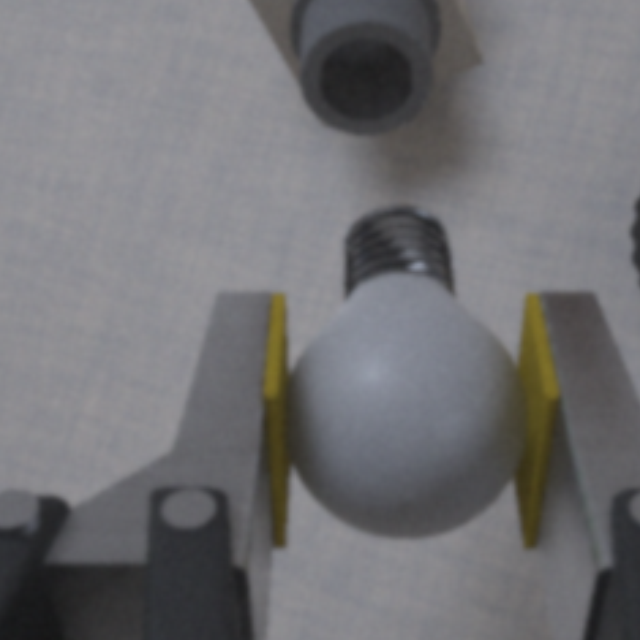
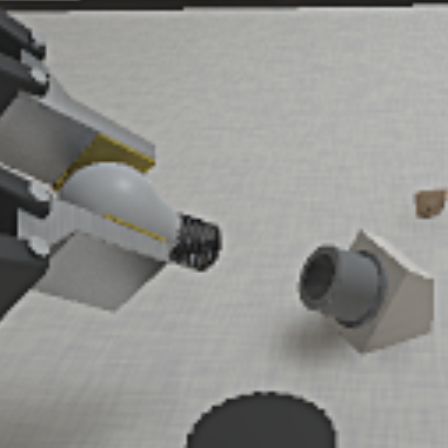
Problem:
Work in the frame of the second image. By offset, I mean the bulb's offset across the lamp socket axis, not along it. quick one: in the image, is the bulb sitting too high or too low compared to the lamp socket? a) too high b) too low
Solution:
b

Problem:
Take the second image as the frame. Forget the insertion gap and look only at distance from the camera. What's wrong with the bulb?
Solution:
Too close to the camera.
